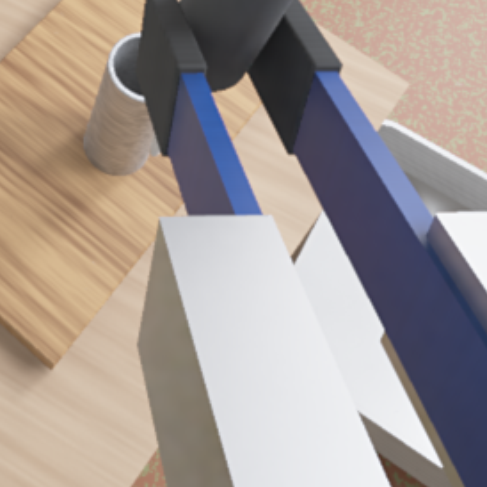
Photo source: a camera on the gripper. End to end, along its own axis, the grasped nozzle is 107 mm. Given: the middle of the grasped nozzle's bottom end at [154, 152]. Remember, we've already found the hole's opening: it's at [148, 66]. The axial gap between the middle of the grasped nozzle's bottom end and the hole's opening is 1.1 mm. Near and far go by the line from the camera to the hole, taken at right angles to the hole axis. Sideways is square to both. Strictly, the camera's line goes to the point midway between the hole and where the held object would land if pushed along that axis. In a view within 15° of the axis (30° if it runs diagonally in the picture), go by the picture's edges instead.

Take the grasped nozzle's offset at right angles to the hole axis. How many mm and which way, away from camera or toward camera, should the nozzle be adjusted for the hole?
22.3 mm away from the camera.

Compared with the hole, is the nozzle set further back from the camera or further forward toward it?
Further forward

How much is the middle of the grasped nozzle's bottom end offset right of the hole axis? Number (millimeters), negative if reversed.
10.1

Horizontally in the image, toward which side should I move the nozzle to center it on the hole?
The left.

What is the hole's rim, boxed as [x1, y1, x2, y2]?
[112, 35, 183, 97]

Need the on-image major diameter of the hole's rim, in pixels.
72 px

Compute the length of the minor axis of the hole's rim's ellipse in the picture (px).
60 px

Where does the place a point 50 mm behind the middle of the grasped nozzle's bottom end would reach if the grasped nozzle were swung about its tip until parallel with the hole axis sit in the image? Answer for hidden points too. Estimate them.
[205, 53]

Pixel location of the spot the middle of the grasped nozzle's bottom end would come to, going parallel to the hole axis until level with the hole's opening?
[153, 153]
